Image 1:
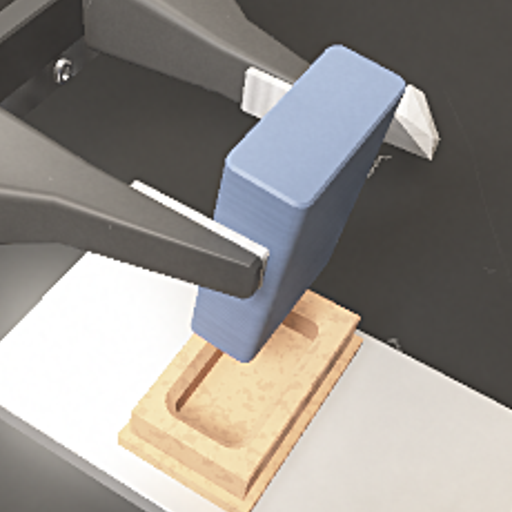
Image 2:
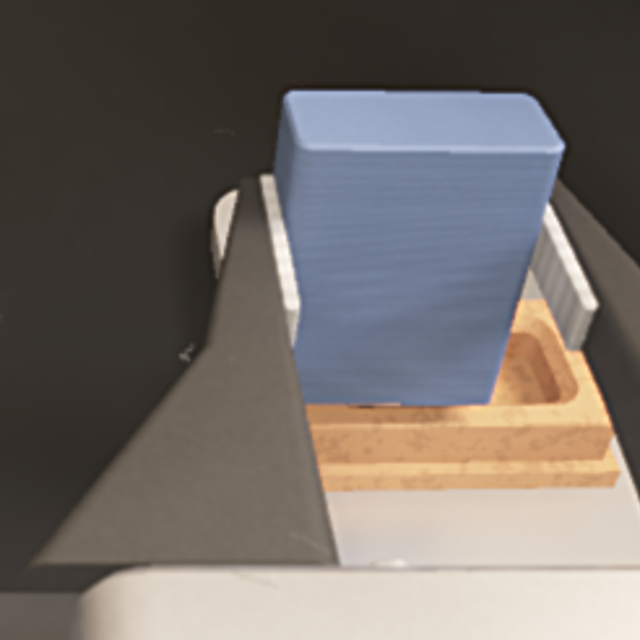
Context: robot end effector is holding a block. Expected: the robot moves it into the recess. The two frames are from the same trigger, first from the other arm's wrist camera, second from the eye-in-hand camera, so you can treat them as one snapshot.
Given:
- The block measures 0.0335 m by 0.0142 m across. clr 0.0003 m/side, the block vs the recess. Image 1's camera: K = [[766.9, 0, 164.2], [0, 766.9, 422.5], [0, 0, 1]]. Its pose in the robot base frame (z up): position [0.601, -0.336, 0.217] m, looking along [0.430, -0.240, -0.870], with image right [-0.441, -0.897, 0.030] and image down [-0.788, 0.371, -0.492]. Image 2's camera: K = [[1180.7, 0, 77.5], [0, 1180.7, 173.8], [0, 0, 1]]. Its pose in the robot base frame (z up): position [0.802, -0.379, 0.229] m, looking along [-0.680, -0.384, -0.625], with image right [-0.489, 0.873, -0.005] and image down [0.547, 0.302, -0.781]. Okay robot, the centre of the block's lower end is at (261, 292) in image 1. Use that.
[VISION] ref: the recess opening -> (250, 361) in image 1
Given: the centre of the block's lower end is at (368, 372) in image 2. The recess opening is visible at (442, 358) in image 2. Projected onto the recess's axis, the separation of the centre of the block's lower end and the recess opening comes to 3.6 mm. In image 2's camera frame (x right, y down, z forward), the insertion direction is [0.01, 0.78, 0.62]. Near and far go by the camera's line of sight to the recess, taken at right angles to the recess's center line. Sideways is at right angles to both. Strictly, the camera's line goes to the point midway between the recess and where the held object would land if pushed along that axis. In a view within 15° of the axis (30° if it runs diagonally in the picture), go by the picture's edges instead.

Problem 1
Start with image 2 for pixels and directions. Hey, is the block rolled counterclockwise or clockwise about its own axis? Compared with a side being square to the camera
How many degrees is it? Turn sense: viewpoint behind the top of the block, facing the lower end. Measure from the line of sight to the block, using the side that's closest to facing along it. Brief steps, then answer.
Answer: Across its lower end, its midline runs from (258, 371) to (477, 374)
Square to the camera, that would run from (260, 347) to (481, 399)
So it's rolled about 19° counterclockwise
So: Counterclockwise, 19°
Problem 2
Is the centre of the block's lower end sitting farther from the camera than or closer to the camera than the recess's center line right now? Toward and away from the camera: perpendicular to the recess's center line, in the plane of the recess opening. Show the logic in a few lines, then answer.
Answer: Image 2: lower end at (368, 372), recess at (442, 358)
Image 1: lower end at (261, 292), recess at (250, 361)
Let g be the gap along the axis, d the offset away from image 2's camera, and s the offset to the right in image 2
s ≈ -9.9 mm
In image 2 it looks -5.1 mm out along the axis: 0.71 g + 0.71 d + 0.03 s = -5.1
In image 1 it looks 13.9 mm out along the axis: 0.57 g - 0.56 d - 0.6 s = 13.9
Solving: g = 3.7 mm, d = -10.5 mm
So: Closer
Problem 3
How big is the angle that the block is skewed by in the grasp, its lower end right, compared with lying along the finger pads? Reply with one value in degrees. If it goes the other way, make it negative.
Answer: -1
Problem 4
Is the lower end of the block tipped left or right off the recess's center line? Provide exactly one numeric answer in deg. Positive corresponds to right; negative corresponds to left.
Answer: +1
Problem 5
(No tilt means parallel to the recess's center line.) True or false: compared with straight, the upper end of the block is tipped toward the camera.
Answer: False
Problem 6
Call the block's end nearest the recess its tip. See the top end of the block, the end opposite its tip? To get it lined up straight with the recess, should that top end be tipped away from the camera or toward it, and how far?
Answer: Toward the camera, 5 degrees.
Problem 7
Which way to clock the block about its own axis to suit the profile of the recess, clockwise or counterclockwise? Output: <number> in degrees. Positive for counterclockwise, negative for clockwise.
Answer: +1
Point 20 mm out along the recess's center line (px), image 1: (265, 295)
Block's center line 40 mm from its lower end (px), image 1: (314, 139)
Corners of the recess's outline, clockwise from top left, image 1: (261, 287), (325, 321), (238, 443), (170, 404)
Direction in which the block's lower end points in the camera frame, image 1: [-0.09, 0.43, 0.90]
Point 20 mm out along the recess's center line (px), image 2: (468, 263)
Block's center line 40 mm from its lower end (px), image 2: (414, 144)
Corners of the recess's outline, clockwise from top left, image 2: (323, 325), (537, 322), (569, 394), (340, 397)
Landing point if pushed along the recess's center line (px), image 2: (364, 389)
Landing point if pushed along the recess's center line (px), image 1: (259, 303)
